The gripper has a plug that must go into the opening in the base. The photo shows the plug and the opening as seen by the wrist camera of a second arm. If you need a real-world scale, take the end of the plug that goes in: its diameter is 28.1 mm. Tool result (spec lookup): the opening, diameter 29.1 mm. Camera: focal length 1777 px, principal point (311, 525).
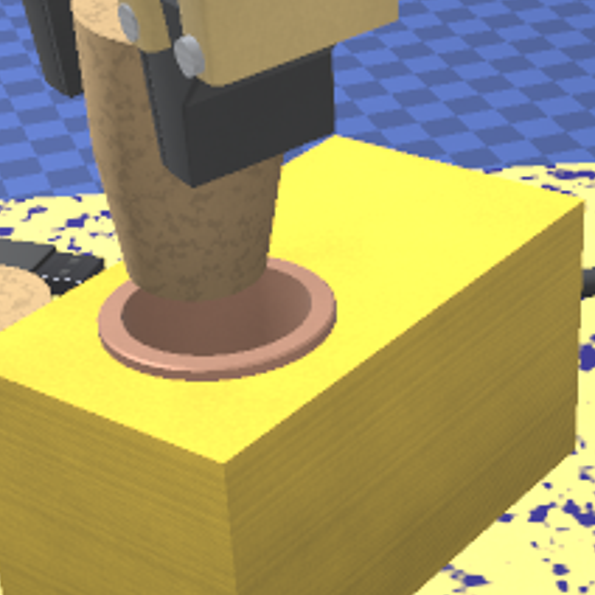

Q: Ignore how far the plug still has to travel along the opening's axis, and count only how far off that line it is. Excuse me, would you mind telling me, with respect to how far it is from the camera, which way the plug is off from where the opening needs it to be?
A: Too far from the camera
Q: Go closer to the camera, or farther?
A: Closer.
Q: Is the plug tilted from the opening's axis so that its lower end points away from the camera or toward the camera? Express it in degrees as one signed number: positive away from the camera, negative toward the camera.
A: 5
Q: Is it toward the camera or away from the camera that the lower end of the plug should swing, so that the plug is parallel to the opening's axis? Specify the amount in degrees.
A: Toward, 5°
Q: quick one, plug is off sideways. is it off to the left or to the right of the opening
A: to the left
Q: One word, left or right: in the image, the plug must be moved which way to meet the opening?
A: right
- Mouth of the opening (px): (216, 307)
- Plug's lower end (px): (196, 262)
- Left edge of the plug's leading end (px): (126, 266)
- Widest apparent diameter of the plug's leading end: 141 px
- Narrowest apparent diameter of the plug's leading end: 75 px
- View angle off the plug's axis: 58°
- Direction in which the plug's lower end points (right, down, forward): [0.01, 0.76, 0.65]
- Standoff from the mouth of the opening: 5.7 mm
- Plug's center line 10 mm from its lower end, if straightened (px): (190, 201)
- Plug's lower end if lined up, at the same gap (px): (213, 273)
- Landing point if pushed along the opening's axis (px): (200, 295)
